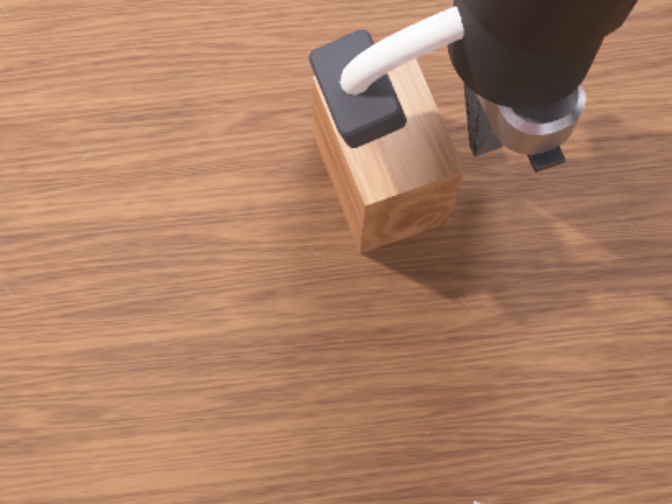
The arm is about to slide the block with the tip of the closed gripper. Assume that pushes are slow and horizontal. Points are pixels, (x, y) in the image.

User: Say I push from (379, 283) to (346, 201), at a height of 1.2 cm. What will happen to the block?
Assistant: It slides, and turns clockwise by about 20° (seen from above).
